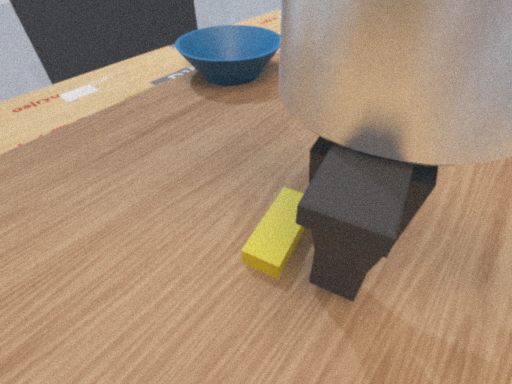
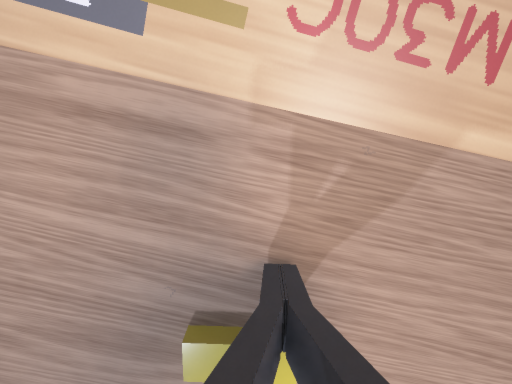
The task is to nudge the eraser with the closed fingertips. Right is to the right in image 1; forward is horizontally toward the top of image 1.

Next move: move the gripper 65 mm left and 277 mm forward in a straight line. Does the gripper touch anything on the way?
Yes
